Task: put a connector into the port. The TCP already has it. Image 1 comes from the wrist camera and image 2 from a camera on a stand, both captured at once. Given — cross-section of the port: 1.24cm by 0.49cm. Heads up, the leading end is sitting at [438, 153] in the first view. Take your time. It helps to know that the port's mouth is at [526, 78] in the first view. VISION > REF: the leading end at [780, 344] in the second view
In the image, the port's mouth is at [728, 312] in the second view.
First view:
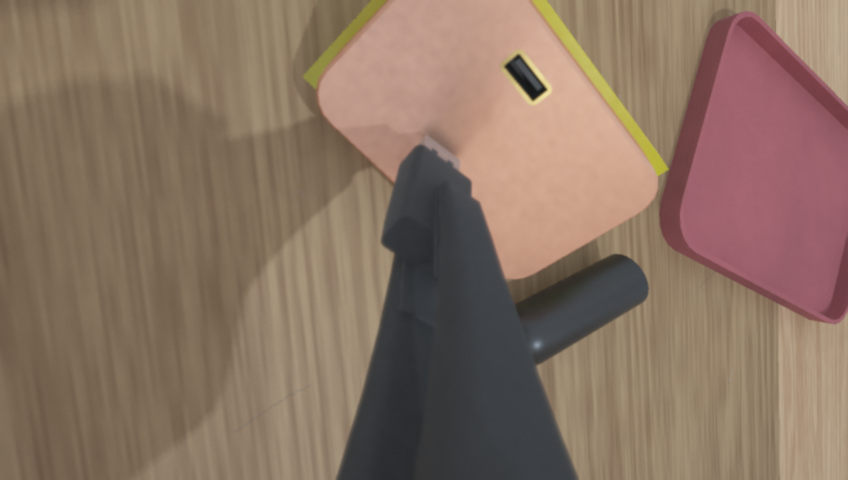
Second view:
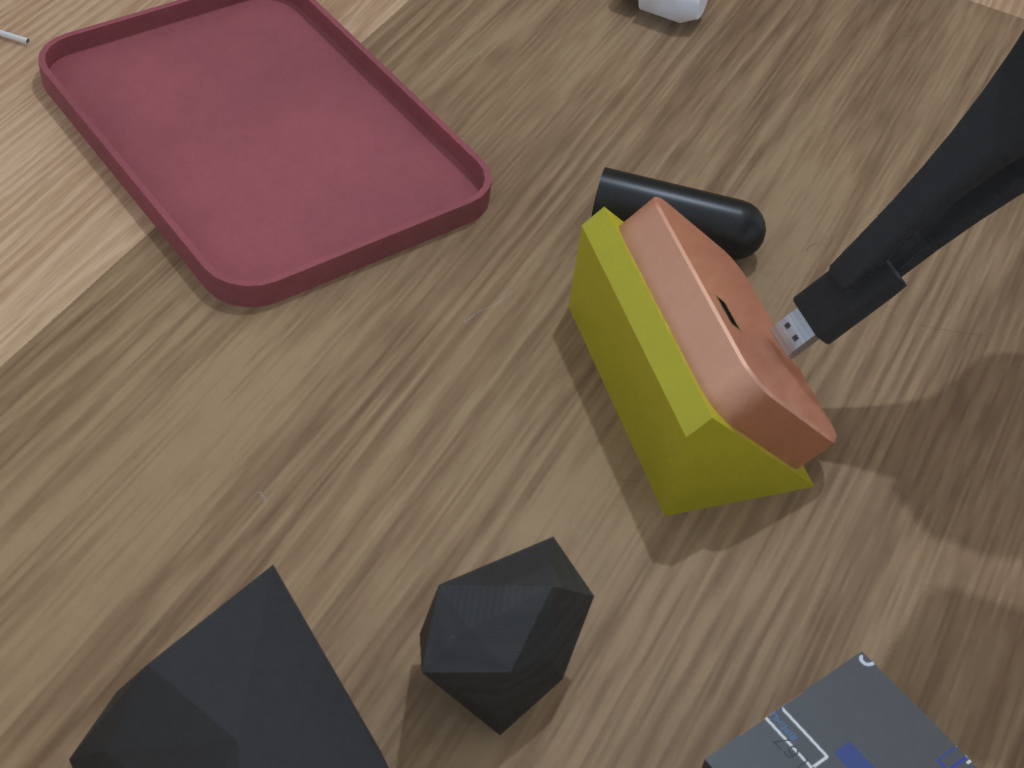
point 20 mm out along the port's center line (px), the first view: [533, 108]
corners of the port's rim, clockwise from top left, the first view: [502, 66], [518, 52], [548, 89], [532, 102]
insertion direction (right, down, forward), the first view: [0.08, -0.59, 0.81]
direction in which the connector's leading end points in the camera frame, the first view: [0.08, -0.59, 0.81]
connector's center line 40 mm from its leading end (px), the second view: [880, 268]
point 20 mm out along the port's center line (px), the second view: [778, 273]
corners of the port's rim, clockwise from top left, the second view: [716, 296], [724, 302], [739, 329], [731, 323]
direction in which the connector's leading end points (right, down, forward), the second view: [-0.74, 0.59, 0.33]
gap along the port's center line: 3 mm
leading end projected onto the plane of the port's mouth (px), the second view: [774, 348]
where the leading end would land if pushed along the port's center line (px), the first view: [439, 148]
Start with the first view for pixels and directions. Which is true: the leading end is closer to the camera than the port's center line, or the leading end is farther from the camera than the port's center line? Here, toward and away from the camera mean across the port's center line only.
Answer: farther
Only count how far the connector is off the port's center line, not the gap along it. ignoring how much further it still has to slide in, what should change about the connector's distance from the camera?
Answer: make it closer
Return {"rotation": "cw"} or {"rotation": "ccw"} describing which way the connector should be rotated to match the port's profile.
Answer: {"rotation": "cw"}
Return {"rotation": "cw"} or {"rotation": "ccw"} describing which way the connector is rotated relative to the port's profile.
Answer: {"rotation": "ccw"}
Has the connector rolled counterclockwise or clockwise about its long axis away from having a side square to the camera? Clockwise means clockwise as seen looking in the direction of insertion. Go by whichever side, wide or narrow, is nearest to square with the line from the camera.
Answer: clockwise
